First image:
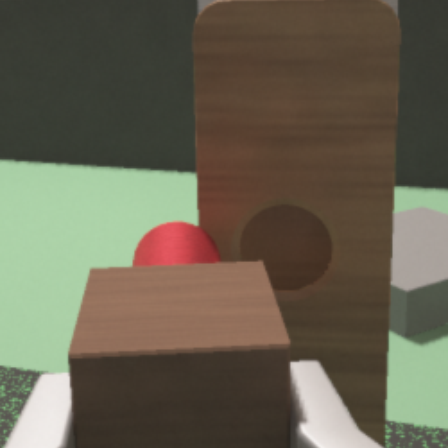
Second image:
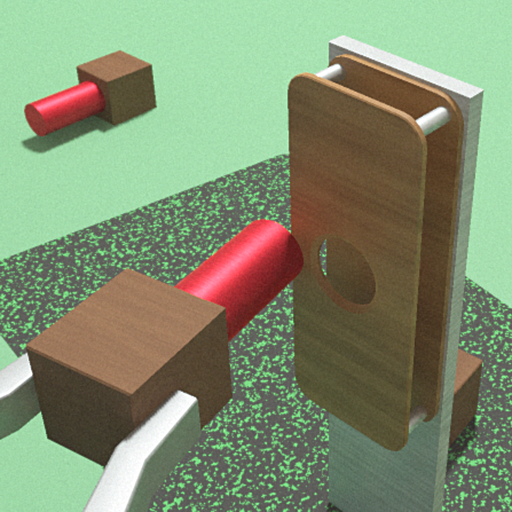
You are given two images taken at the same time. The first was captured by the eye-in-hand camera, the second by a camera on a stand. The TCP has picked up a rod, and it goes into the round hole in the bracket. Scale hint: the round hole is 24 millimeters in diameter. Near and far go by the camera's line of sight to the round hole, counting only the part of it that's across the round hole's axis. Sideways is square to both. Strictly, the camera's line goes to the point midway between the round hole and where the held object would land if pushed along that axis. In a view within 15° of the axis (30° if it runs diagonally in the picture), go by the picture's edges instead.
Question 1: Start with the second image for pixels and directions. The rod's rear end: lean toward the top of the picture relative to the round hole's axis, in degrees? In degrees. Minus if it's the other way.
-8
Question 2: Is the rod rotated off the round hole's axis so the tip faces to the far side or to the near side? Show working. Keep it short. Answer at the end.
If it were straight, the rod would be seen about 57° from end-on
It's seen about 50° from end-on
Its rear end leans 57 - 50 = 7° to the near side, so its tip points to the far side
So: far side
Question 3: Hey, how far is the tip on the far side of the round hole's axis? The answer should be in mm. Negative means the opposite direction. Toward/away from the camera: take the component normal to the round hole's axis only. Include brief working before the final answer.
The second image: tip at (273, 249), round hole at (343, 274)
The first image: tip at (176, 263), round hole at (285, 250)
Let g be the gap along the axis, d the offset away from the second image's camera, and s the offset downward in the second image
s ≈ -18.8 mm
In the second image it looks 13.7 mm out along the axis: 0.81 g + 0.59 d + 0.02 s = 13.7
In the first image it looks -27.6 mm across the axis (right is positive): -0.6 d + 0.8 s = -27.6
Solving: g = 2.1 mm, d = 20.9 mm
So: 20.9
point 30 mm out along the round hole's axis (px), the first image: (281, 296)
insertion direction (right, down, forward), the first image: [0.12, -0.25, 0.96]
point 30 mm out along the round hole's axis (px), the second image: (273, 324)
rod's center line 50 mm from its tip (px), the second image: (170, 342)
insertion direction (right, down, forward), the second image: [0.58, -0.40, 0.71]
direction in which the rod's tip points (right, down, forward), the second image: [0.43, -0.45, 0.78]
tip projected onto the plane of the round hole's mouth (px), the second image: (278, 246)
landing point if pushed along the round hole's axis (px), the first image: (178, 260)
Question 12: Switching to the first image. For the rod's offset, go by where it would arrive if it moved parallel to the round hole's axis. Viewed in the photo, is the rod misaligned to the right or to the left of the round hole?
Left
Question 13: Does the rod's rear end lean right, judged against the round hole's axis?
yes
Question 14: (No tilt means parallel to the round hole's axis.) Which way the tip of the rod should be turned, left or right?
It should be turned to the right.
